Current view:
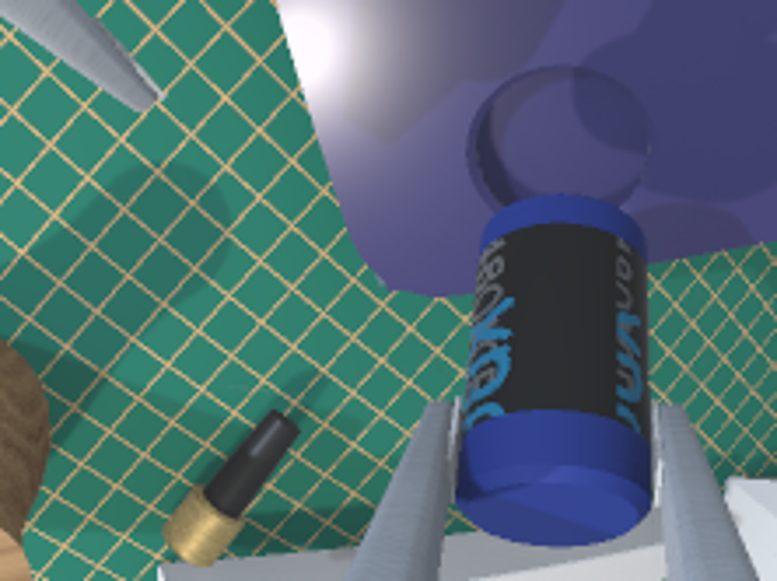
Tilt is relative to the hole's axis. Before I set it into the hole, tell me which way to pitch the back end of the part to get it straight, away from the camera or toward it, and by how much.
Toward the camera by 22°
